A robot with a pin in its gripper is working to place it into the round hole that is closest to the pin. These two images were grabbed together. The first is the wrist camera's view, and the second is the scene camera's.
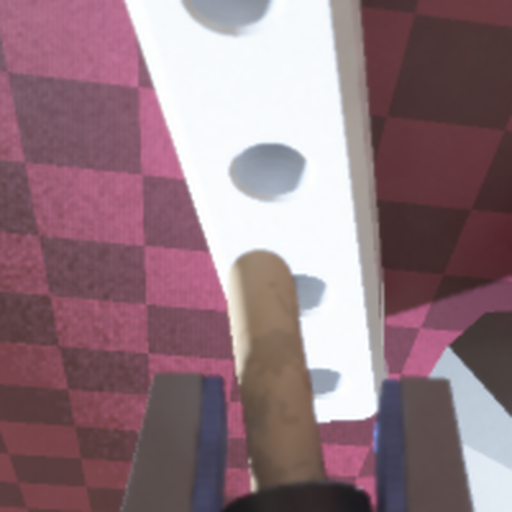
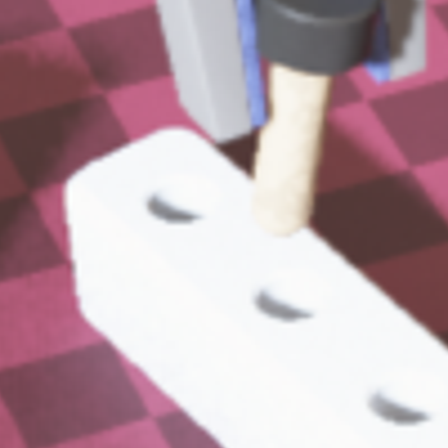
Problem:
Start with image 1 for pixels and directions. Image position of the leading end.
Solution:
(256, 254)
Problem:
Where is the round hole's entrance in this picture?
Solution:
(272, 174)
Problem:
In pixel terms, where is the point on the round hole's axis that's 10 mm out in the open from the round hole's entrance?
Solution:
(269, 247)
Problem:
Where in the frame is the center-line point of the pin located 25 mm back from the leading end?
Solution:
(289, 482)
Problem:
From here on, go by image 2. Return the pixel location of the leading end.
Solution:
(277, 229)
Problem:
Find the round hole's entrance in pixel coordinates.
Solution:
(291, 295)
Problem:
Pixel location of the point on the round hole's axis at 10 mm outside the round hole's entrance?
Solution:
(286, 229)
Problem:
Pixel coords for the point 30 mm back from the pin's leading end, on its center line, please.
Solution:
(312, 18)
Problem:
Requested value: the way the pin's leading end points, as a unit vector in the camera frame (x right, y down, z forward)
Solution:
[-0.19, 0.67, 0.72]
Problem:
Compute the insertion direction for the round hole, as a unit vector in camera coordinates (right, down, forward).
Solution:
[0.00, 0.67, 0.74]
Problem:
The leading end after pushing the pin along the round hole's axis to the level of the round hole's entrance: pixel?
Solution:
(282, 300)
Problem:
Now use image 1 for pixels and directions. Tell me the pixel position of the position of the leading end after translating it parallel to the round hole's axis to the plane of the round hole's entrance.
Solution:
(260, 175)
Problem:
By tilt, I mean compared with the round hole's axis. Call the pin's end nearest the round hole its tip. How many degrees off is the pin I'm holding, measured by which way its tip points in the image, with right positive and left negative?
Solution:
-10°
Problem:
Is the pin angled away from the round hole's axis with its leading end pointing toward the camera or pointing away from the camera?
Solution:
toward
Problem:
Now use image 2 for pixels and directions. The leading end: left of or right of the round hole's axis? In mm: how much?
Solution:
left, 1.1 mm
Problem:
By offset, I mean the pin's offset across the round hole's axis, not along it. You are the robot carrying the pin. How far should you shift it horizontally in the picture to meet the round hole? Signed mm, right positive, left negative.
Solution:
+1.1 mm
